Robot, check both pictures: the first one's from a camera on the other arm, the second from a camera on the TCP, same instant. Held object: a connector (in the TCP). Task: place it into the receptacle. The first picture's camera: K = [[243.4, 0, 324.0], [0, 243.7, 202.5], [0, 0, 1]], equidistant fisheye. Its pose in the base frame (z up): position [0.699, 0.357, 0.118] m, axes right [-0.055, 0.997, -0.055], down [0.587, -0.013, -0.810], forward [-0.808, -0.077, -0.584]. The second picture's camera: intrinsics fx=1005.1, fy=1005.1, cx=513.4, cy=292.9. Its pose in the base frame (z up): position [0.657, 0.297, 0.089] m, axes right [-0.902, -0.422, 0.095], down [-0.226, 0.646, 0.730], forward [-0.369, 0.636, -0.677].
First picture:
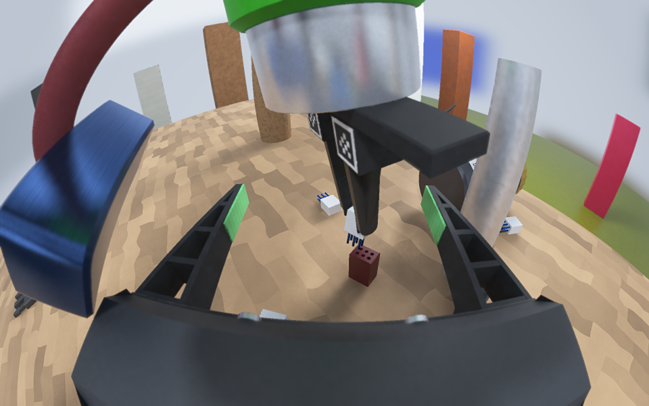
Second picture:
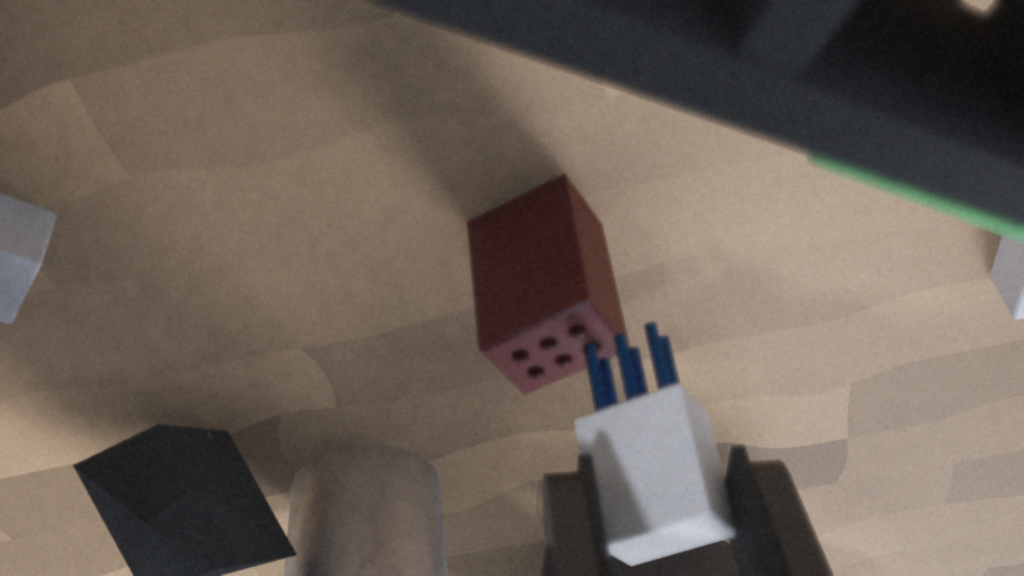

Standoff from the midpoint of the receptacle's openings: 1.5 mm
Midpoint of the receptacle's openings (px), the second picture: (555, 352)
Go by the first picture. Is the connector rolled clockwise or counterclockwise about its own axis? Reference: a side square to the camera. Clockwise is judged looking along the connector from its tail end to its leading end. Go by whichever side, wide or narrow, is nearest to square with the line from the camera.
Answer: Clockwise
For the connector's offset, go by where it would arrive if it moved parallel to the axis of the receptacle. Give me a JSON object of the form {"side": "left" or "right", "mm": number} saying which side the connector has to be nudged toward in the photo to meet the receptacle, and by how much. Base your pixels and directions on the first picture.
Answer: {"side": "right", "mm": 5.8}
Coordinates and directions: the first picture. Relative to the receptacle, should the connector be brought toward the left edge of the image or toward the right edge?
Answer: It should be brought toward the right edge.
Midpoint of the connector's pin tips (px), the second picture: (626, 343)
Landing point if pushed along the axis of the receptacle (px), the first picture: (354, 246)
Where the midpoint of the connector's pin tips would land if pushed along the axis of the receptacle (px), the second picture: (624, 332)
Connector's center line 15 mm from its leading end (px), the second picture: (653, 474)
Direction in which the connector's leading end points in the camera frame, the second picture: [-0.12, -0.83, 0.55]
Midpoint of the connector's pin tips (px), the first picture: (354, 244)
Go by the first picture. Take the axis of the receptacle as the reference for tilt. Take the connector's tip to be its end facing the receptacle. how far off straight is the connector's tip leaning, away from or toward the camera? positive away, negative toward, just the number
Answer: -6°
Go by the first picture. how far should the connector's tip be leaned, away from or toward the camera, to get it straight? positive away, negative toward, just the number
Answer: +6°
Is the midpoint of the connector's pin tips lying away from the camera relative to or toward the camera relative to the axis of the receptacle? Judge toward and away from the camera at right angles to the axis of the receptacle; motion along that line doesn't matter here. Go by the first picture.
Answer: Away
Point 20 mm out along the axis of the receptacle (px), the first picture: (367, 225)
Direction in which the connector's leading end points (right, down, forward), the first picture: [-0.09, 0.85, 0.51]
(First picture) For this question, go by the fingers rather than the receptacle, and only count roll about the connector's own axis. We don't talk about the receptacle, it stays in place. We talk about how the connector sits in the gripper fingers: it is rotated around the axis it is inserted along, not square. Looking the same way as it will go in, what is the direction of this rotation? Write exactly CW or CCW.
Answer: CCW
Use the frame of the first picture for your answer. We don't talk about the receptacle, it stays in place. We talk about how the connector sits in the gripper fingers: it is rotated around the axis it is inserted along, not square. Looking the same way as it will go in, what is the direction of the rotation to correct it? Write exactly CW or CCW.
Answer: CW
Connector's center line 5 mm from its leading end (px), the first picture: (356, 237)
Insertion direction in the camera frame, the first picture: [0.06, 0.81, 0.58]
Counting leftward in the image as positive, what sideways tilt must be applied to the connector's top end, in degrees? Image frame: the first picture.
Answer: 7°
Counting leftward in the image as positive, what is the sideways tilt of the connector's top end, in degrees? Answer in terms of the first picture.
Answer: -7°
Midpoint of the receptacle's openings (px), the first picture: (364, 253)
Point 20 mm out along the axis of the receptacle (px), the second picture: (581, 513)
